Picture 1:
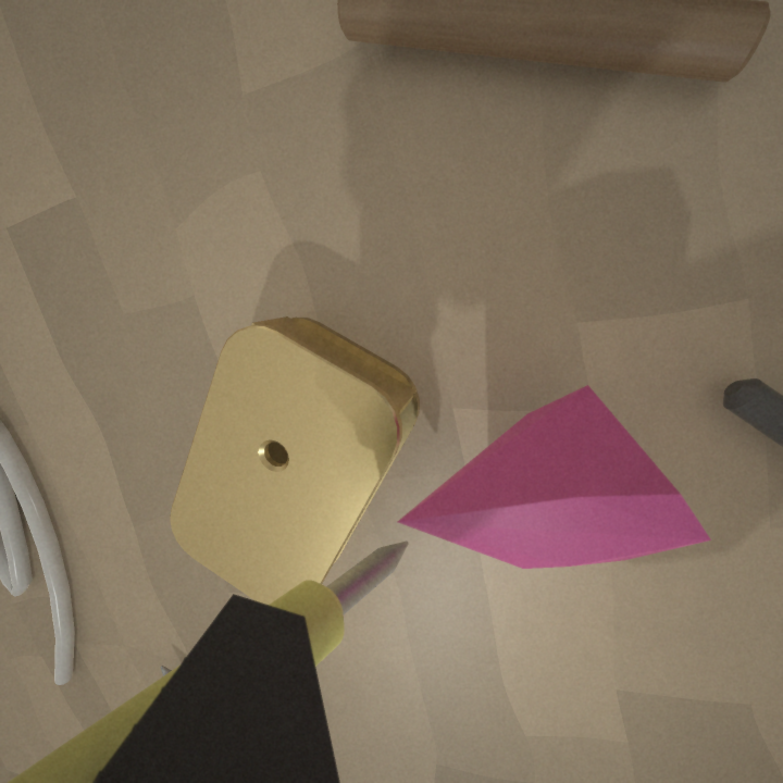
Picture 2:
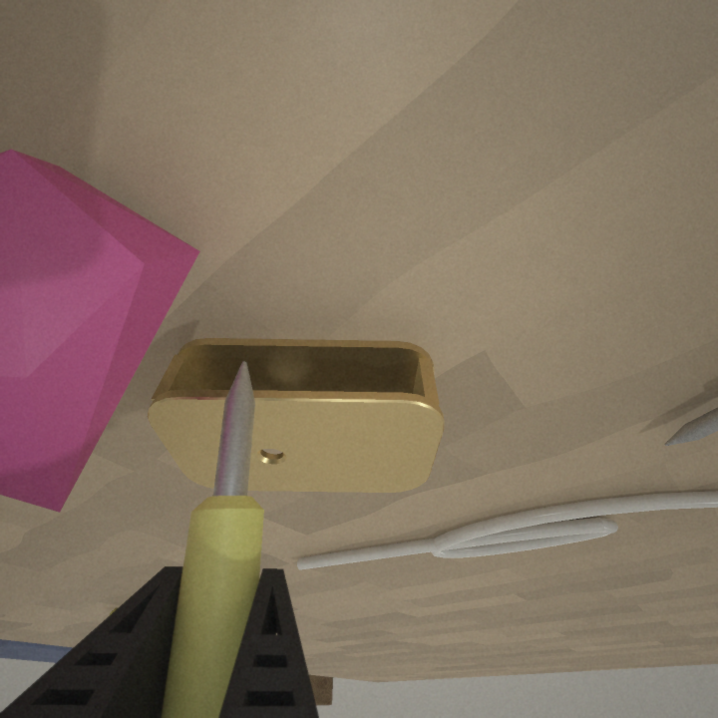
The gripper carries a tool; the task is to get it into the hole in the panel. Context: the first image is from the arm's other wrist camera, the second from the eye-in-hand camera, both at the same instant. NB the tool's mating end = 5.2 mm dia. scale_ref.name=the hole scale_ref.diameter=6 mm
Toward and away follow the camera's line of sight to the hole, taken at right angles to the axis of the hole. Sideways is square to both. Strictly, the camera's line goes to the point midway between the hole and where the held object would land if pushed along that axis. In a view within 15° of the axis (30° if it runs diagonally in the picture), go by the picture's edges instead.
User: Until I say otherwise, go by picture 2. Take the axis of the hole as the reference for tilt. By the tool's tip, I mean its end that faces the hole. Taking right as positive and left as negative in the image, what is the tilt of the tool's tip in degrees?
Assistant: -9°

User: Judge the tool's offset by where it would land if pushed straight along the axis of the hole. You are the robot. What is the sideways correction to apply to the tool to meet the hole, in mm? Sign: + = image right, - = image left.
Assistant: +10.4 mm

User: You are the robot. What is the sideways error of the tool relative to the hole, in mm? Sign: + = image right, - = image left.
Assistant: -10.4 mm

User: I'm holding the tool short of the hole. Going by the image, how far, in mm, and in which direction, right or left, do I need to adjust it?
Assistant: 10.4 mm, right

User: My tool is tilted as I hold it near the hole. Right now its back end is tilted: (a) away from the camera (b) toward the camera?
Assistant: a

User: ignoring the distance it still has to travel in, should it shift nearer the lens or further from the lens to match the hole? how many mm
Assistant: further from the lens, 33.0 mm

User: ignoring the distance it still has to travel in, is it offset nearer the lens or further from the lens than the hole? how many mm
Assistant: nearer the lens, 33.0 mm

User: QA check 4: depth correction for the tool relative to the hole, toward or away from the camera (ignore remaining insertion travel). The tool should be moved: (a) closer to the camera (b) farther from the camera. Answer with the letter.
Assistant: b
